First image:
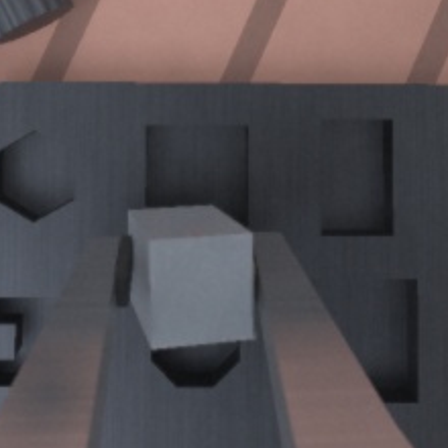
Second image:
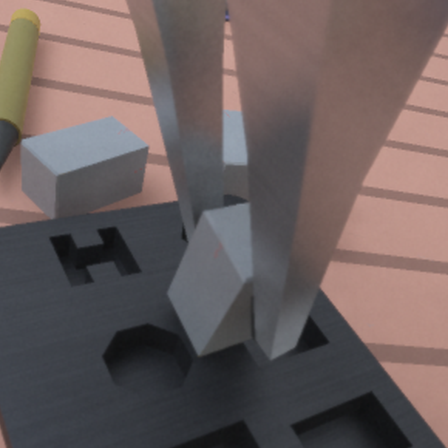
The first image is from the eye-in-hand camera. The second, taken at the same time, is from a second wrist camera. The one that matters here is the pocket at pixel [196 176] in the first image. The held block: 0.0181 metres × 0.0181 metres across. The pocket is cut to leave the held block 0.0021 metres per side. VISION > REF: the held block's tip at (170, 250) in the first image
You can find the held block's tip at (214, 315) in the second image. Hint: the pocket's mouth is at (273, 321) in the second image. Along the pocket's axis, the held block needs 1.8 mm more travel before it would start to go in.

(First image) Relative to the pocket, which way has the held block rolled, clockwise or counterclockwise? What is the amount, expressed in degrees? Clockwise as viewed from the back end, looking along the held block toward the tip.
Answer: 2 deg counterclockwise
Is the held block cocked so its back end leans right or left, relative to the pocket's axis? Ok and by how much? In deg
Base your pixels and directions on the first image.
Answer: 11 deg right
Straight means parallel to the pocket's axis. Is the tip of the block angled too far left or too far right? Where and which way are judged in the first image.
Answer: Too far left
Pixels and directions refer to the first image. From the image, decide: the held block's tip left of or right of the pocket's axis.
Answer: Left
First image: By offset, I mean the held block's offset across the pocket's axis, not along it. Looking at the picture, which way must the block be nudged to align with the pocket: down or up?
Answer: Up
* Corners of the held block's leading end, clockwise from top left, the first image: (130, 212), (208, 207), (210, 286), (132, 293)
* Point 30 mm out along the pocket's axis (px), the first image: (200, 197)
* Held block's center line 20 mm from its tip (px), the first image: (189, 272)
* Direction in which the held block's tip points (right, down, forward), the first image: [-0.21, 0.05, 0.98]
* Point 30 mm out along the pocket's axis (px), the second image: (311, 236)
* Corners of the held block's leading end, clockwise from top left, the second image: (169, 296), (227, 280), (257, 334), (199, 354)
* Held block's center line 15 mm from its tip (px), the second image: (233, 282)
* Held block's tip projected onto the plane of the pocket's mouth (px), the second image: (212, 320)
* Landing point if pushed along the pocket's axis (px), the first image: (171, 248)
